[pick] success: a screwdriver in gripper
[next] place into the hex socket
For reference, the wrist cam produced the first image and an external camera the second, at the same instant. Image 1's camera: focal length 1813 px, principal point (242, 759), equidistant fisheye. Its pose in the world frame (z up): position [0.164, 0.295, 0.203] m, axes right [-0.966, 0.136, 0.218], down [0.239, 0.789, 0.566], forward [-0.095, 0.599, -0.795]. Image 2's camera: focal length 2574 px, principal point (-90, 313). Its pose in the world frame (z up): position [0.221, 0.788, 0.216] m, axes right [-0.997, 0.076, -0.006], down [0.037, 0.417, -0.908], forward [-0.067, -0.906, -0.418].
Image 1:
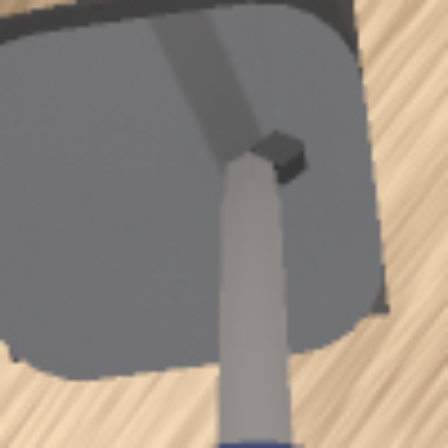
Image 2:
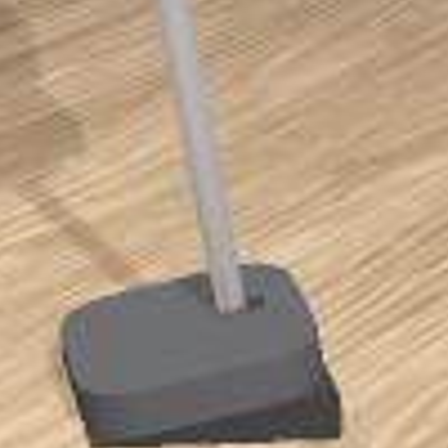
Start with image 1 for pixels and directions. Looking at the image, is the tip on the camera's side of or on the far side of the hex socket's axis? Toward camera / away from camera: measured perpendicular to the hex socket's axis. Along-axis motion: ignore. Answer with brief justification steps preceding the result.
Image 1: tip at (250, 175), hex socket at (279, 158)
Image 2: tip at (231, 306), hex socket at (247, 303)
Let g be the gap along the axis, d the offset away from image 1's camera, and s the offset to the right in image 1
s ≈ -3.2 mm
In image 1 it looks 1.7 mm out along the axis: 0.31 g + 0.95 d + 0.02 s = 1.7
In image 2 it looks 0.2 mm out along the axis: 0.9 g - 0.44 d + 0.01 s = 0.2
Solving: g = 1.0 mm, d = 1.5 mm
=> Far side
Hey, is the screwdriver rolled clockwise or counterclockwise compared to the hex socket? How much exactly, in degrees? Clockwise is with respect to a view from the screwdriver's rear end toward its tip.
6° clockwise
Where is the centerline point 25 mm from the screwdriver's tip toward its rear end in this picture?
(252, 258)
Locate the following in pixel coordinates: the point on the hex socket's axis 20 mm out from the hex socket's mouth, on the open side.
(283, 220)
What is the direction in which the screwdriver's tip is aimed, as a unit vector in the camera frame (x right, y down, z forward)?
[0.00, -0.60, 0.80]
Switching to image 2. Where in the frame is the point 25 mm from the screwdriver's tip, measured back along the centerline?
(207, 185)
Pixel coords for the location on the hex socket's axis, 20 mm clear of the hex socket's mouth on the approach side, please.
(229, 207)
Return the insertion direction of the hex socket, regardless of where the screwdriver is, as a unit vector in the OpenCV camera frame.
[0.22, 0.88, 0.42]
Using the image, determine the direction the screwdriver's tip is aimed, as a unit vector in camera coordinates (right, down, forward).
[0.22, 0.88, 0.42]
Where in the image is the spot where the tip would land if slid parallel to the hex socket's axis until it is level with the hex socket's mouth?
(232, 310)
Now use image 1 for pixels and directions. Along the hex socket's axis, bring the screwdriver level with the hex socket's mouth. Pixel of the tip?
(250, 172)
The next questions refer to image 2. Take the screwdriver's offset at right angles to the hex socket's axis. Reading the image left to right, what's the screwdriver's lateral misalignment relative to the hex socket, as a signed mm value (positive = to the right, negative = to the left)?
-3.1 mm
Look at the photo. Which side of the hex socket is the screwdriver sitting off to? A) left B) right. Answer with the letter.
A
